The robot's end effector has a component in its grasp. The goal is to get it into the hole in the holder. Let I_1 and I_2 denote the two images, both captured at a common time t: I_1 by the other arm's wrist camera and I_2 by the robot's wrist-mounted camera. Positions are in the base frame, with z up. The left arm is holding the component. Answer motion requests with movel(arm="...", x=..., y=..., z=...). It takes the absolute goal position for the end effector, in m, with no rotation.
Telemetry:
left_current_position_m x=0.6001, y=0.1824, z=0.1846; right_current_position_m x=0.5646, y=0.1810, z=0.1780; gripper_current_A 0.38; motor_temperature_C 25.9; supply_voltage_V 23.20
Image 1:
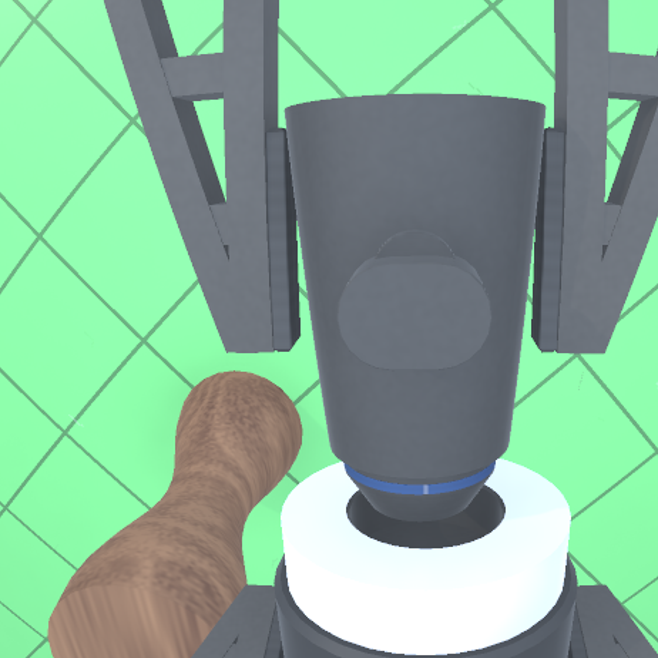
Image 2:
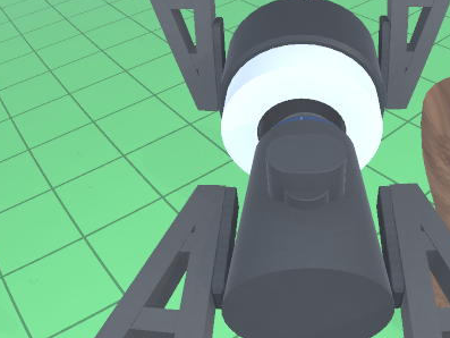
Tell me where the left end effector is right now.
x=0.6001, y=0.1824, z=0.1846
